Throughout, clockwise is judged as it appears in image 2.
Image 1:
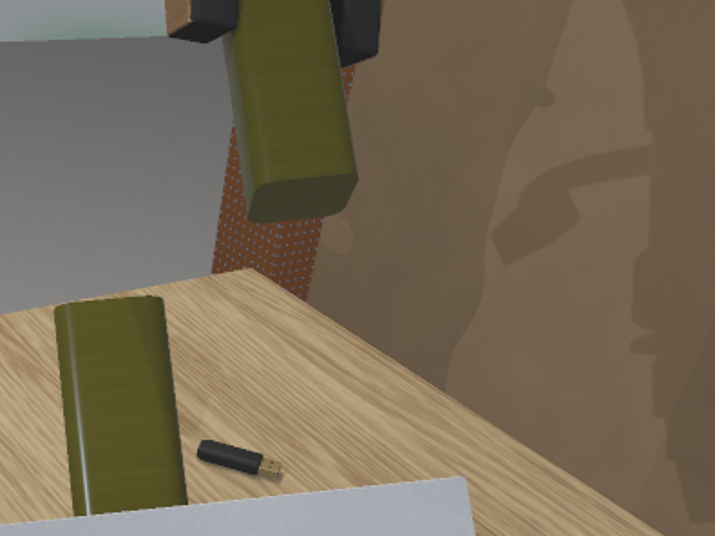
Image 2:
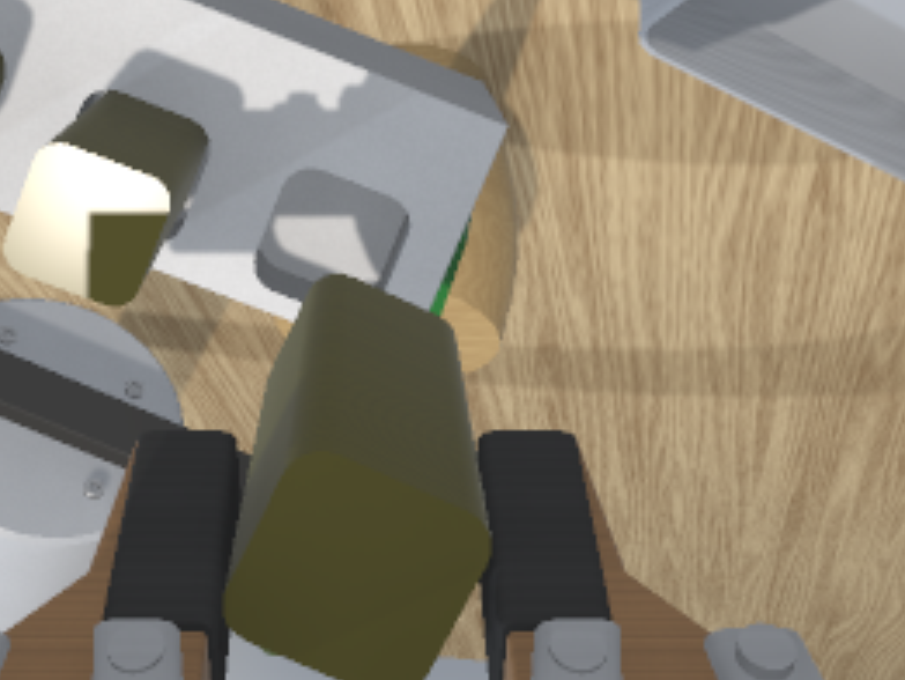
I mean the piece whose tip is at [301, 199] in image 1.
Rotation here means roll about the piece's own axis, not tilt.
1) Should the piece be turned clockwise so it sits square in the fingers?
no
